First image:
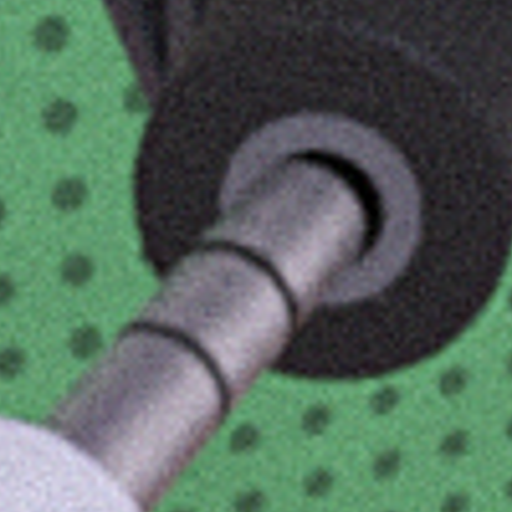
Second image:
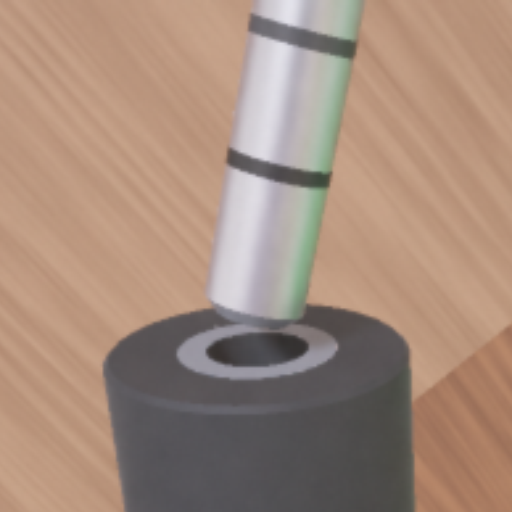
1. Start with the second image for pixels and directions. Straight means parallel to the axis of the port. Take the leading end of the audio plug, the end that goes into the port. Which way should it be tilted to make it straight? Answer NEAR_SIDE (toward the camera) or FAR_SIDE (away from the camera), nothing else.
FAR_SIDE

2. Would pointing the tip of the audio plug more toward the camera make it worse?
Yes

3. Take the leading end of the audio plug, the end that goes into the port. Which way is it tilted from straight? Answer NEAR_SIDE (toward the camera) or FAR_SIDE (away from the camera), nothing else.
NEAR_SIDE

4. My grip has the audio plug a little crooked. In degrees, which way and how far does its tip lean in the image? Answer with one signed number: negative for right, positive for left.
15°

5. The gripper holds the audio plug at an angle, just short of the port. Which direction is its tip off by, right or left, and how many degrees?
Left, 15 degrees

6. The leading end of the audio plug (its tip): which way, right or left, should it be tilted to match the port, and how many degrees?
Right, 15°

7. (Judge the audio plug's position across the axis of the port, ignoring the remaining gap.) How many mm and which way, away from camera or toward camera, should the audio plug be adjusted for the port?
1.2 mm away from the camera.

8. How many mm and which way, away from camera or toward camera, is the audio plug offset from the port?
1.2 mm toward the camera.

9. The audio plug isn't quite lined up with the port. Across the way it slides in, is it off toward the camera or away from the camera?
toward
